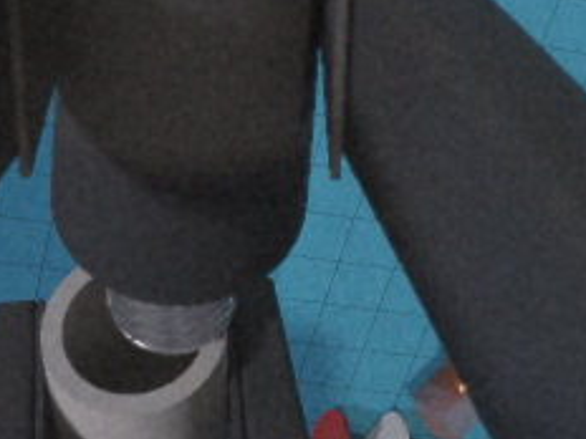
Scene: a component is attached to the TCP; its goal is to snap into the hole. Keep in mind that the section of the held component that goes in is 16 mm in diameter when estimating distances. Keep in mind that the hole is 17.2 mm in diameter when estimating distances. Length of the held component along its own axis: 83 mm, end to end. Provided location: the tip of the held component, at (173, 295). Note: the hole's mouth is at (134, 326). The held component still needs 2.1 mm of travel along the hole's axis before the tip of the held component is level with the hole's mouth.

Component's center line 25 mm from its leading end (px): (181, 173)
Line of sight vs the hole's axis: 30.5°
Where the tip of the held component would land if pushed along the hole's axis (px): (173, 305)

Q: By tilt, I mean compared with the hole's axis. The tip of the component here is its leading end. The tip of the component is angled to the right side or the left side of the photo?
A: It is angled to the left side.

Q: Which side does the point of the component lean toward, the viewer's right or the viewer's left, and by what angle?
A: The viewer's left, 3.8°

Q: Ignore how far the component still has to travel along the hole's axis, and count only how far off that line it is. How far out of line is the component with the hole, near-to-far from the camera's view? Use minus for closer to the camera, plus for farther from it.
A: +2.1 mm

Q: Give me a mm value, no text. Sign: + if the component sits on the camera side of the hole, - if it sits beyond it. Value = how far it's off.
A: -2.1

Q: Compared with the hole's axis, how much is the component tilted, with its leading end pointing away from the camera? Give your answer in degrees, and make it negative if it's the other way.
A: +1.9
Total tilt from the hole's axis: 4.2°
